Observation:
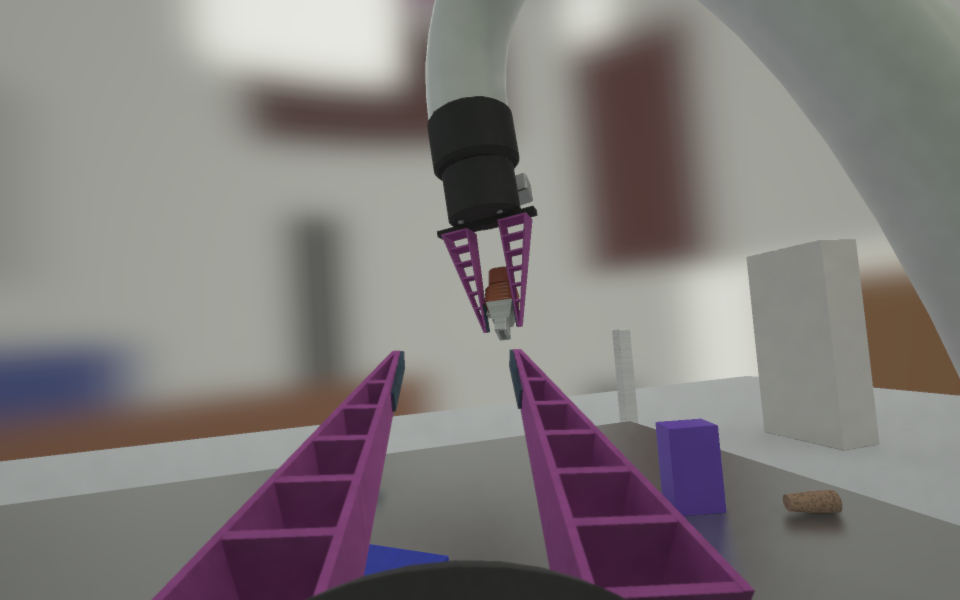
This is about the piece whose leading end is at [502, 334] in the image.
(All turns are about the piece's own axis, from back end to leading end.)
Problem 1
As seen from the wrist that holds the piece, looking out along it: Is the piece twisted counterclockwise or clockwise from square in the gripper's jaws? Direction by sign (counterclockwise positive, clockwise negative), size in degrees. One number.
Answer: 6
